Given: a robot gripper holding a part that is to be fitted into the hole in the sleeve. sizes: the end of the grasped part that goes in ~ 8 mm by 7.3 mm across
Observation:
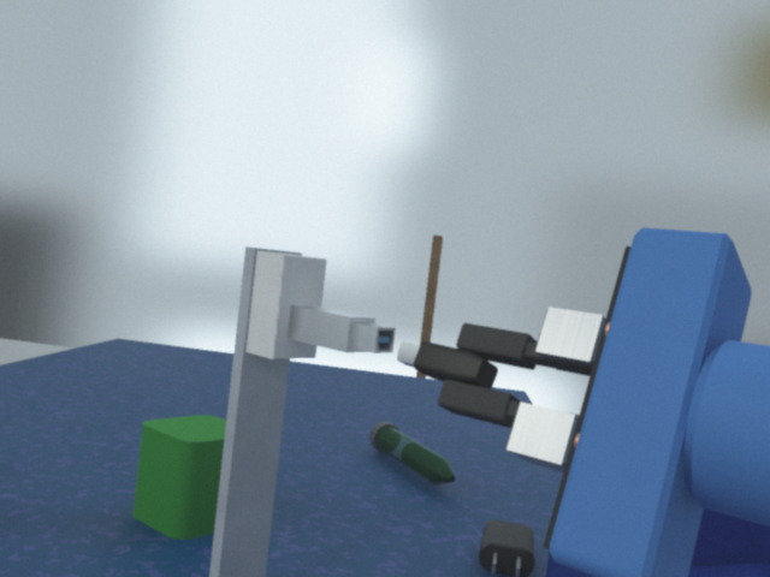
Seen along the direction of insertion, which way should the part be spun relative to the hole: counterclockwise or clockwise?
It should be spun counterclockwise.
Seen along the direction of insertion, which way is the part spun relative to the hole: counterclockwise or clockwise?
It's spun clockwise.
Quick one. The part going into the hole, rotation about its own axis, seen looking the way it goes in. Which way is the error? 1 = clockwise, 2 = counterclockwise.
1
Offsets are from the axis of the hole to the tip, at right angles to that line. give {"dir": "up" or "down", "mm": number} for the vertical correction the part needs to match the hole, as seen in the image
{"dir": "up", "mm": 3.4}
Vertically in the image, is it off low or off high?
Low
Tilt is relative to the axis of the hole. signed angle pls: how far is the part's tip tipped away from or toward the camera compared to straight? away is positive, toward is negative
+6°
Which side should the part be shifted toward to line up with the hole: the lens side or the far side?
the far side
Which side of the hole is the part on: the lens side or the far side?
the lens side
